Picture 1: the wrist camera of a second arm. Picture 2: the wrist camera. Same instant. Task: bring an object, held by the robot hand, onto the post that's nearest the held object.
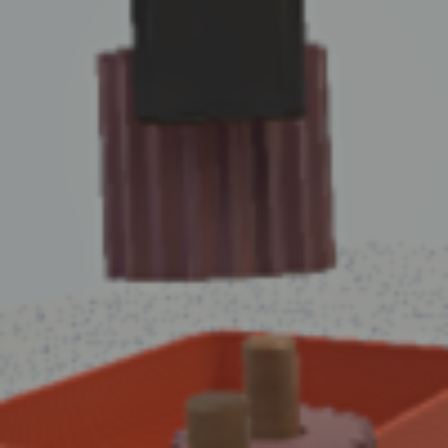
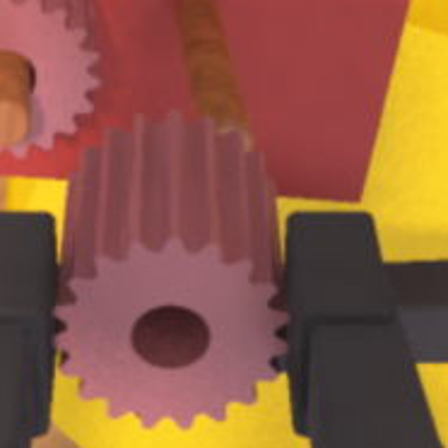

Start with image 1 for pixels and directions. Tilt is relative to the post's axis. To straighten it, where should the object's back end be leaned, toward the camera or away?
It should be leaned toward the camera.
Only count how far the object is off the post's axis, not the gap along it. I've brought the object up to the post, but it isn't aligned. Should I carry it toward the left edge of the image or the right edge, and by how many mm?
The left edge, 1 mm
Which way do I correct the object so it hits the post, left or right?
left
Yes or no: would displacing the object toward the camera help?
Yes
